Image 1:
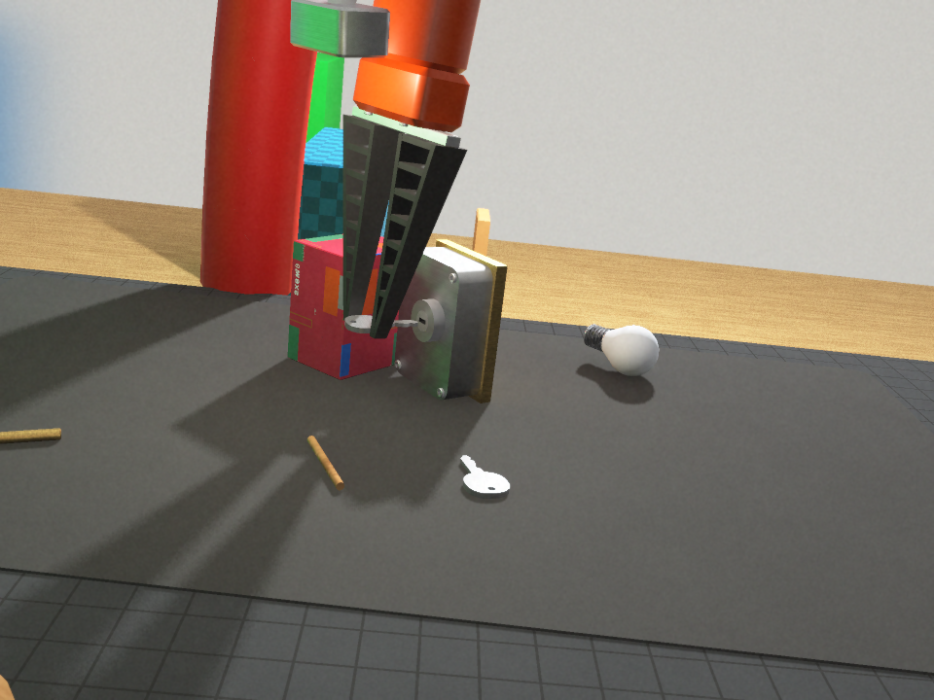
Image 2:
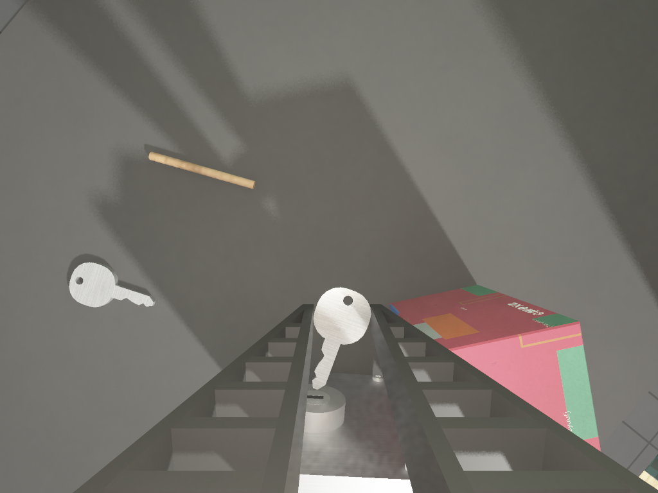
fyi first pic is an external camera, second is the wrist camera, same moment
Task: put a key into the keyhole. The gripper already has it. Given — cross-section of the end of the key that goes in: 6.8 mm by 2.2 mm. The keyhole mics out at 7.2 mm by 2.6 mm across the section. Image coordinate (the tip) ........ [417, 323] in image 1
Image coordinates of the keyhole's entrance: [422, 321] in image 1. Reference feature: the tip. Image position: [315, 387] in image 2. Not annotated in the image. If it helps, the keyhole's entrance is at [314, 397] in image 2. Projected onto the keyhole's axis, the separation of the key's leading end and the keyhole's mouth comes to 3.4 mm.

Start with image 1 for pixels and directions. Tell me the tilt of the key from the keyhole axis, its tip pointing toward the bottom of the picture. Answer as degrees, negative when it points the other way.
+5
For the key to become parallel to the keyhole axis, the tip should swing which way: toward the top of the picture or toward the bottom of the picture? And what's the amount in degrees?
Up, 5°
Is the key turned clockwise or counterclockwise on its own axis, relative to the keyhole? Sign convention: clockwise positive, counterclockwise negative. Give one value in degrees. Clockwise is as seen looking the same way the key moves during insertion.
+2
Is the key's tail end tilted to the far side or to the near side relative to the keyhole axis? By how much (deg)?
Far side, 15°
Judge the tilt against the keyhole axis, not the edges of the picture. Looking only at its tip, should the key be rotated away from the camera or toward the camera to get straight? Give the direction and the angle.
Away from the camera, 15°
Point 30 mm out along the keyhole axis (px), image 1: [378, 325]
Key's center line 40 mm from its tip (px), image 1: [351, 324]
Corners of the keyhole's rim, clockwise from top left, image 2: [306, 395], [323, 396], [323, 399], [306, 398]
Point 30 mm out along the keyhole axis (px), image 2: [320, 325]
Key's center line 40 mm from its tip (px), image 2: [348, 297]
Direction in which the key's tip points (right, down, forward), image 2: [-0.34, 0.94, 0.03]
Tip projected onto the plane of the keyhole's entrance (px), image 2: [314, 395]
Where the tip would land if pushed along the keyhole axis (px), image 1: [422, 323]
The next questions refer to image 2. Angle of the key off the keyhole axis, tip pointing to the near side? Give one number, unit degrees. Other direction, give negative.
+1
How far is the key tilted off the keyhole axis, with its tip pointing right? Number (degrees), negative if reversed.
-16
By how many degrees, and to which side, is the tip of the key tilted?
16° to the left
